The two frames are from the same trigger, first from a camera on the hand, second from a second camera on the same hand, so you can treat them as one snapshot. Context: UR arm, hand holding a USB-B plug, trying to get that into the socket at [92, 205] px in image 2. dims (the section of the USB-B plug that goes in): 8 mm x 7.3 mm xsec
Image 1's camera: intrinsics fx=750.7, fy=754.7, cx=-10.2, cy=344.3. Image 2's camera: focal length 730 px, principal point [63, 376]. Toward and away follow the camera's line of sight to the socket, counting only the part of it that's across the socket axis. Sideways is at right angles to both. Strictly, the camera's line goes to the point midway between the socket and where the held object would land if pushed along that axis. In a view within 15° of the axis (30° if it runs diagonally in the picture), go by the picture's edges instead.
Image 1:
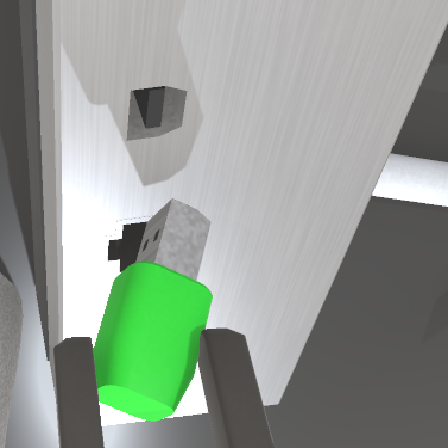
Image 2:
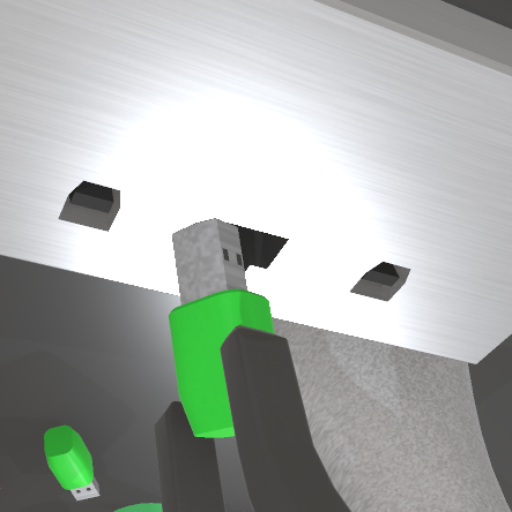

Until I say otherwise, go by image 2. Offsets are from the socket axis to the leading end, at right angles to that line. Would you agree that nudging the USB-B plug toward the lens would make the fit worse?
No
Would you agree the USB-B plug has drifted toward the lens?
No
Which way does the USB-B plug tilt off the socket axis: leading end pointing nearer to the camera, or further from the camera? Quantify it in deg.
27 degrees nearer
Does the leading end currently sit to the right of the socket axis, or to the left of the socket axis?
right
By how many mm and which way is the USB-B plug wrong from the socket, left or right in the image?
16 mm right
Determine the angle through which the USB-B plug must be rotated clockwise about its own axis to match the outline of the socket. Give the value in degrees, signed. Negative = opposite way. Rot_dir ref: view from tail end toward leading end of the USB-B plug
-23
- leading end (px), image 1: [180, 218]
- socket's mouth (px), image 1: [156, 112]
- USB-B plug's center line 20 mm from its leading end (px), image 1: [149, 334]
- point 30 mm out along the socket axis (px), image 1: [213, 277]
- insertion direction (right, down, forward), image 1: [-0.09, -0.81, 0.58]
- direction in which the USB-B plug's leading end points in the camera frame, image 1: [0.31, -0.88, 0.35]
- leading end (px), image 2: [206, 230]
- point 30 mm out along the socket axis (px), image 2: [111, 350]
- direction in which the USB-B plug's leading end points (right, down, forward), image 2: [-0.09, -0.97, 0.23]
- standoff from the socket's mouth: 5 mm
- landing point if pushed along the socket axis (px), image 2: [200, 210]
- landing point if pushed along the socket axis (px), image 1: [173, 196]
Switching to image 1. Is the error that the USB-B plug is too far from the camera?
Yes
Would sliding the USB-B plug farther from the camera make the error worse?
Yes
